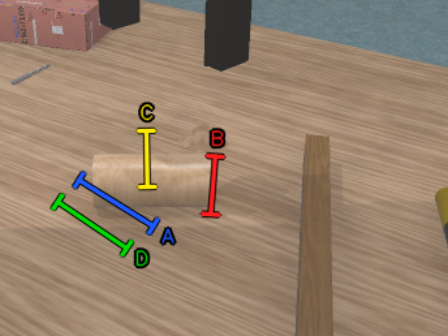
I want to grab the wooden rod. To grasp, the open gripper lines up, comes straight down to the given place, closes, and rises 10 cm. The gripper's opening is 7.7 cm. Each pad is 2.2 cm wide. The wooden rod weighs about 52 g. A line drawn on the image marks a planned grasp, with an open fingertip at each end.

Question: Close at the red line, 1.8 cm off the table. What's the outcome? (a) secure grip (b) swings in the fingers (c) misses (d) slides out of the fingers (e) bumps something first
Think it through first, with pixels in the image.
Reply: Open fingertips: (210, 214) and (215, 156)
Way in: clear.
The fingers overlap it by 1.9 cm from their tips.
Width at the pads: 3.6 cm
Once gripped, the pads press on it head-on.
Weight: about 52 g
Center of mass: (153, 180), 3.8 cm horizontally from the middle of where it's gripped
The pads can hold that.
Answer: a
